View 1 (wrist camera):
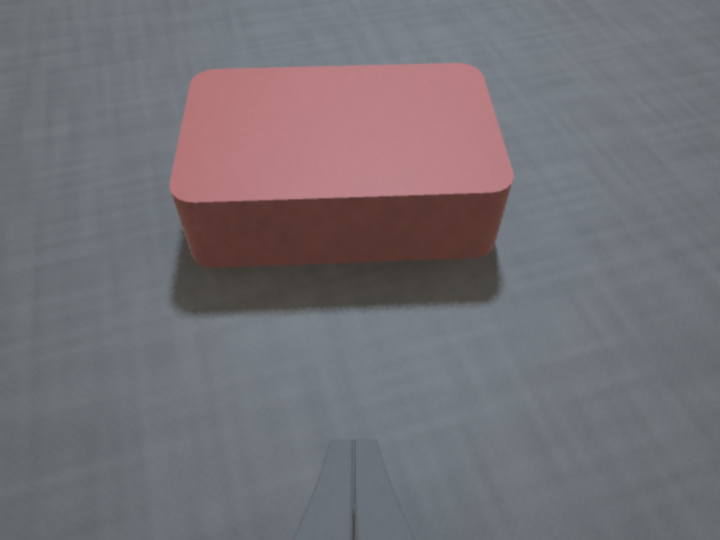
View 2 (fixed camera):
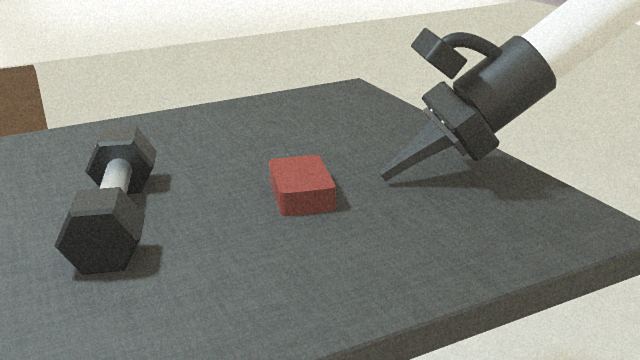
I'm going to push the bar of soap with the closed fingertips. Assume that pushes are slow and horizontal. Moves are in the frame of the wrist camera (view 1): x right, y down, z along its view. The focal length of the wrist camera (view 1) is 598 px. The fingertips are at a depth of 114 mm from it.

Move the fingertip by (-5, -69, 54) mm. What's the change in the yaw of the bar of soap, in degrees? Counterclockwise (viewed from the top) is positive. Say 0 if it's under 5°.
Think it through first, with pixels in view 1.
The push goes from (353, 459) to (339, 154).
In view 1, it goes mostly up.
The center of mass is at (341, 160). Projected to the push's height, it's at (341, 165).
The push's line passes through the center of mass.
Pushing up, through the center of mass, slides it with almost no turn.
Answer: 0

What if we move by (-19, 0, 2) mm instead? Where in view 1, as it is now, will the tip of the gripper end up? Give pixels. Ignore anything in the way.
(255, 456)

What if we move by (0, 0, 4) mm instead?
(353, 453)

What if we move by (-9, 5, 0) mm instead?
(306, 487)
